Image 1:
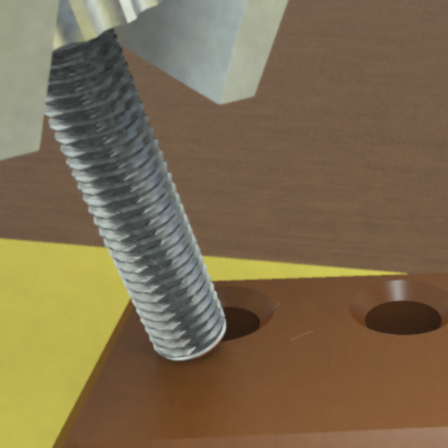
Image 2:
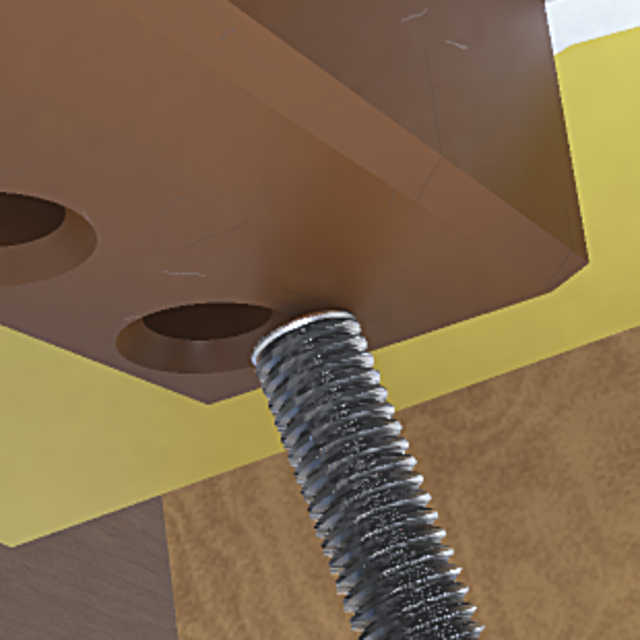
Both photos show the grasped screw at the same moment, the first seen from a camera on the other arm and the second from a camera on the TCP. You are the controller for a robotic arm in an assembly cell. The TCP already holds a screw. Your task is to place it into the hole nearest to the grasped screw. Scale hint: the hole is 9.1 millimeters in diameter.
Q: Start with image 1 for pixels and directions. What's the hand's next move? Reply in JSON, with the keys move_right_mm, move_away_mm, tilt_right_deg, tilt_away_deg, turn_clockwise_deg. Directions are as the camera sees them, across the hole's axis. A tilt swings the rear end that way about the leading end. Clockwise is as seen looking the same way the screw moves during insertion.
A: {"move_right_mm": 3.2, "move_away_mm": 6.0, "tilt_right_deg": 12, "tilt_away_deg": 11, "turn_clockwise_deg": 0}
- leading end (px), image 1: (191, 335)
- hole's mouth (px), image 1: (219, 312)
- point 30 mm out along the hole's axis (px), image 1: (191, 52)
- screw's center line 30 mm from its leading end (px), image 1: (84, 84)
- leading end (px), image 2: (303, 335)
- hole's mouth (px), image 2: (209, 339)
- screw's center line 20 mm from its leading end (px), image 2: (410, 610)
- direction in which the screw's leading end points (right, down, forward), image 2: [-0.39, -0.81, 0.44]
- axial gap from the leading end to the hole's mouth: 1.2 mm
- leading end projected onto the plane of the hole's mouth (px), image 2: (302, 320)
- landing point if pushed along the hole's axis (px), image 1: (192, 344)
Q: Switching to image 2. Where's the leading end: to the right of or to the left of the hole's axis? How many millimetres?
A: right, 6.5 mm
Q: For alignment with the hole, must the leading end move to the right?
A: no
